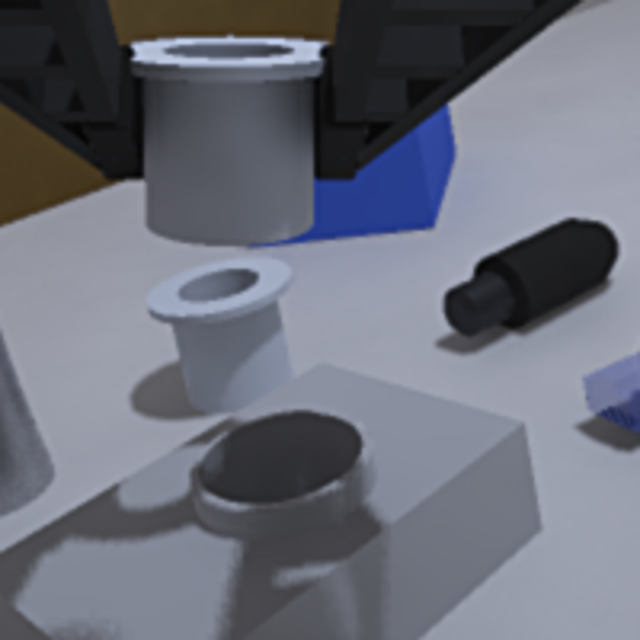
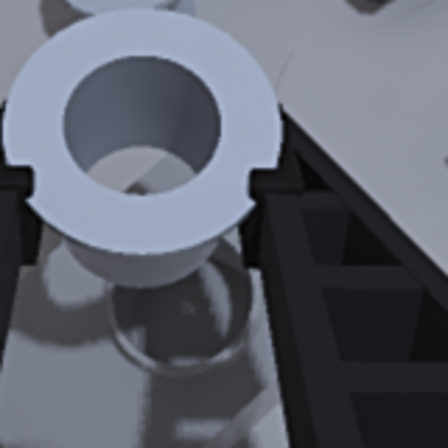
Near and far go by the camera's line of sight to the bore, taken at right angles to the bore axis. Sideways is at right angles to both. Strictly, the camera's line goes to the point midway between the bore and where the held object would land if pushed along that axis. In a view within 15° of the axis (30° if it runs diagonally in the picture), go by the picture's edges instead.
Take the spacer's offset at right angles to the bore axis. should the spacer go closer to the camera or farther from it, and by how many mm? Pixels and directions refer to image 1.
closer to the camera, 1.8 mm
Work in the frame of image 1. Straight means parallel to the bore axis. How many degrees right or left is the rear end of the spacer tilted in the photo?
12° right.
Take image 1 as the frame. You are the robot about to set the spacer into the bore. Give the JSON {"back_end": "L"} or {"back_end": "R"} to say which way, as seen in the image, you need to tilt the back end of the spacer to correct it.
{"back_end": "L"}
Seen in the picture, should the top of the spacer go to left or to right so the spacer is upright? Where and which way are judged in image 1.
left
